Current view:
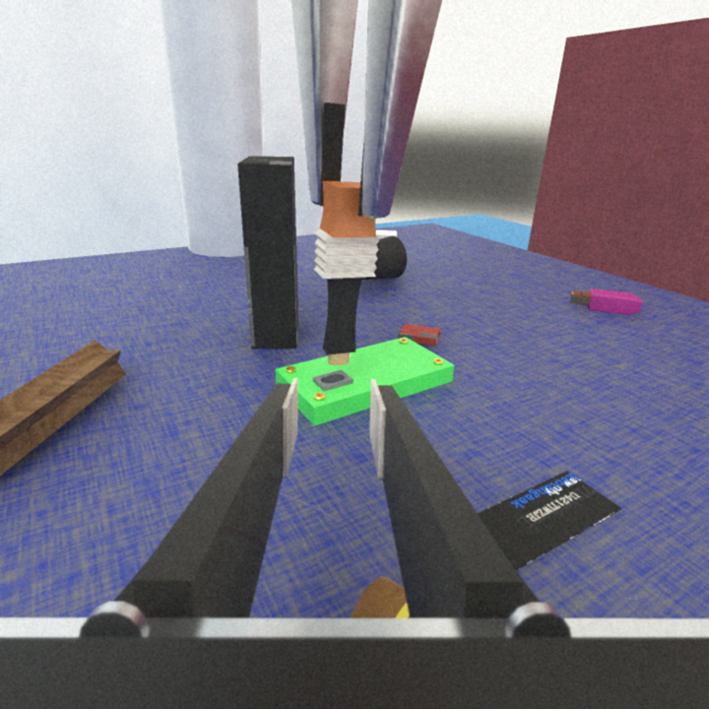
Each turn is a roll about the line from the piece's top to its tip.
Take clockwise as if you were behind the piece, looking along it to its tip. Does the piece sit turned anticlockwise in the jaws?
No
